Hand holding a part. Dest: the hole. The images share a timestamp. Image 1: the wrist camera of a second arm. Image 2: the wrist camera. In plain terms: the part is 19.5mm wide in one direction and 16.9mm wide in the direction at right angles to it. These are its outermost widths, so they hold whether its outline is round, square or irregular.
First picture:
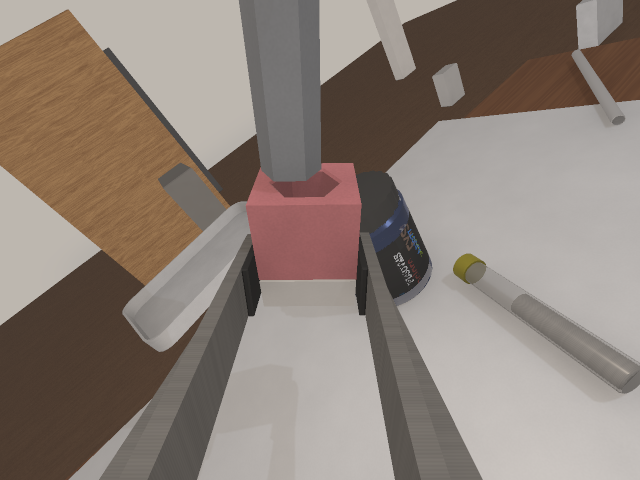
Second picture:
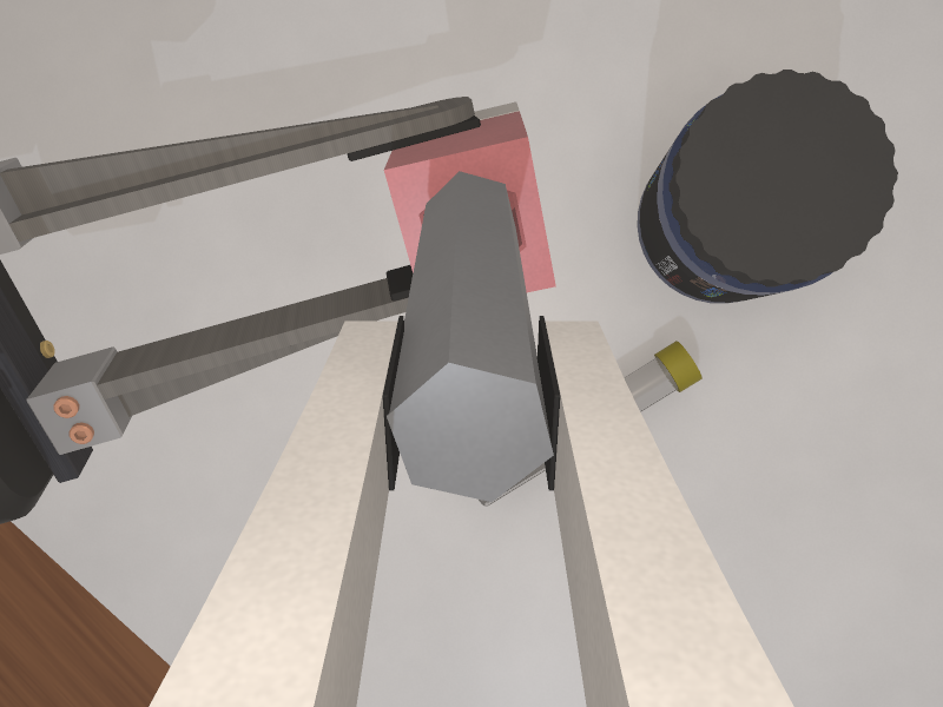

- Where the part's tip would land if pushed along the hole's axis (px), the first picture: (292, 181)
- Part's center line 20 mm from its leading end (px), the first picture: (286, 104)
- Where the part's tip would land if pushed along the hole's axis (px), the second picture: (471, 210)
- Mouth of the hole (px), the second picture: (473, 230)
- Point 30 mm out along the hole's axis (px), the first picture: (300, 82)

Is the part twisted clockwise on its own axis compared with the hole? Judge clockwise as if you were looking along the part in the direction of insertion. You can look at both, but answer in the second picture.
No
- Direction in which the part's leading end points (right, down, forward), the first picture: [0.01, 0.80, 0.59]
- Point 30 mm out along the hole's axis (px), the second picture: (473, 283)

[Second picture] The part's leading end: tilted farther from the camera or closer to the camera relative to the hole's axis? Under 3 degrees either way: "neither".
neither
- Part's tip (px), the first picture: (291, 169)

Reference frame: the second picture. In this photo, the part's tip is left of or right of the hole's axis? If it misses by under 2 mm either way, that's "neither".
neither
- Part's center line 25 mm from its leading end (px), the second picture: (471, 259)

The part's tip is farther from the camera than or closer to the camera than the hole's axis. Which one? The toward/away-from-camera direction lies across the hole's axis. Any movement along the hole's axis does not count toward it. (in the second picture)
Closer

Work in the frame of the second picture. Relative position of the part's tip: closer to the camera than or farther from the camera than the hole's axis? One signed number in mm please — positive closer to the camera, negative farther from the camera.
4.5
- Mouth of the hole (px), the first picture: (305, 181)
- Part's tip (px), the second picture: (471, 216)
